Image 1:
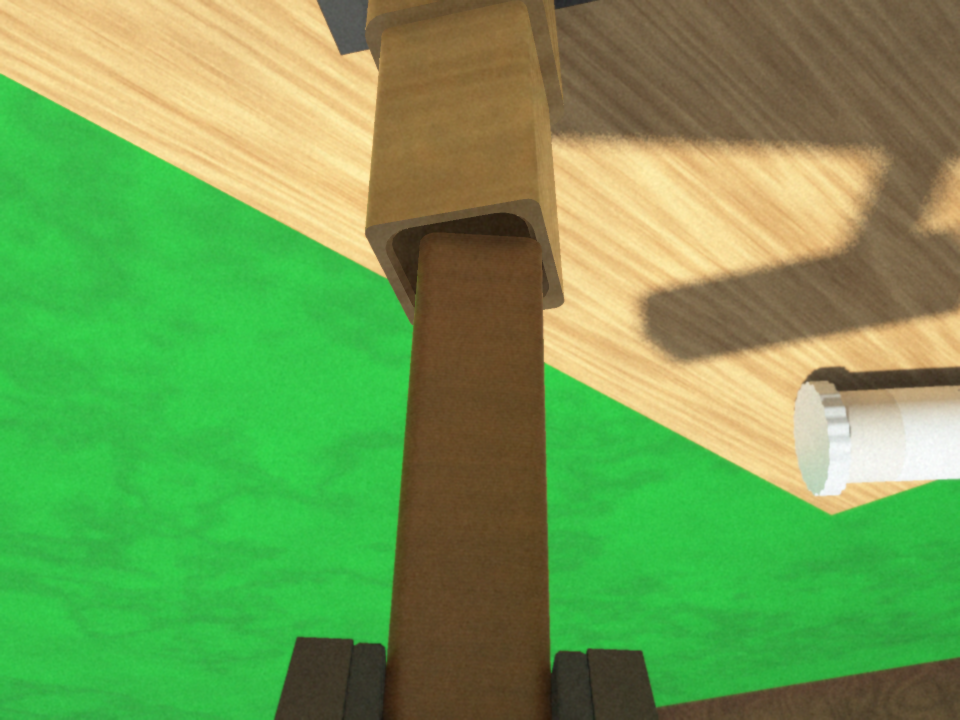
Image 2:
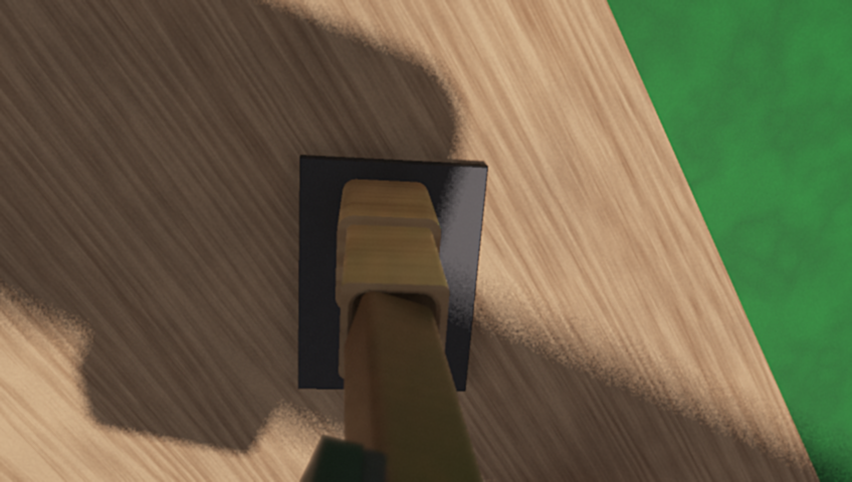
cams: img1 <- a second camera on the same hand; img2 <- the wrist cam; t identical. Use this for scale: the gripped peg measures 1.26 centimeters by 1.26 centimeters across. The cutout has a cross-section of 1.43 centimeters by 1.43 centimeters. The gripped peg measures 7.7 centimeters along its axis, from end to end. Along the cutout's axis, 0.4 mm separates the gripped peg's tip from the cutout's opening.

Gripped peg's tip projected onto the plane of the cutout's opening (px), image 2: (388, 330)
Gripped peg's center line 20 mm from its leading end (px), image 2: (397, 395)
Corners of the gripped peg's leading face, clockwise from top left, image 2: (365, 287), (436, 309), (410, 372), (341, 353)
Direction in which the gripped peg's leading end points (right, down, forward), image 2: [-0.12, -0.33, 0.94]

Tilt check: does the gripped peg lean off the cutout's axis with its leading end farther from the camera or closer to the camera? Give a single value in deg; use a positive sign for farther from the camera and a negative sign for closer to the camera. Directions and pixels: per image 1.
0
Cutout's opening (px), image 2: (393, 333)
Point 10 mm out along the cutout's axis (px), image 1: (470, 346)
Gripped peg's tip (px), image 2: (388, 331)
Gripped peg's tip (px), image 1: (478, 274)
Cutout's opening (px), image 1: (469, 269)
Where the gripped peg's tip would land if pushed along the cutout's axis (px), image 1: (478, 271)
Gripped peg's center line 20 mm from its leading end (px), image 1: (473, 439)
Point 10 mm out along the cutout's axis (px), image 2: (395, 362)

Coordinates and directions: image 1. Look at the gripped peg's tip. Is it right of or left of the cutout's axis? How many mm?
0.9 mm right

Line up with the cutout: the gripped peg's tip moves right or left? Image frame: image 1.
Left

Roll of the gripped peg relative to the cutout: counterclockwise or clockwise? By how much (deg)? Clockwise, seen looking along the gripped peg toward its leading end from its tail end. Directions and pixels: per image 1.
17° clockwise
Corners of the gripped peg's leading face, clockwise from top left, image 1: (419, 231), (544, 238), (530, 312), (419, 306)
